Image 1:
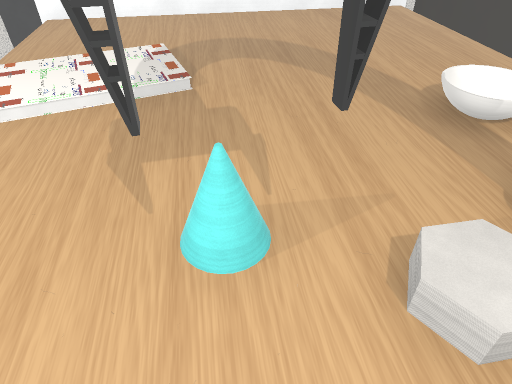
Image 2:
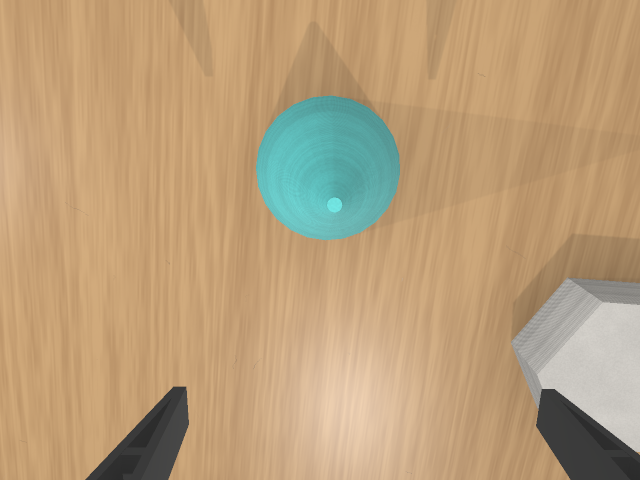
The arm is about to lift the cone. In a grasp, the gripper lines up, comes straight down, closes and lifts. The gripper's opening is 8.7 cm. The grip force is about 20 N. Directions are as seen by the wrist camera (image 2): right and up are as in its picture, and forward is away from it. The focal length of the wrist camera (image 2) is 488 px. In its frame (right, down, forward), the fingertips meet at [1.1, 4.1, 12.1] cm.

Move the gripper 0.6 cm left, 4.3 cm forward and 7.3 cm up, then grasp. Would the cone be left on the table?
Yes.

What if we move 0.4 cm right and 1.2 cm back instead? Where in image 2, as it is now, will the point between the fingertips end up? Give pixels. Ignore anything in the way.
[388, 425]
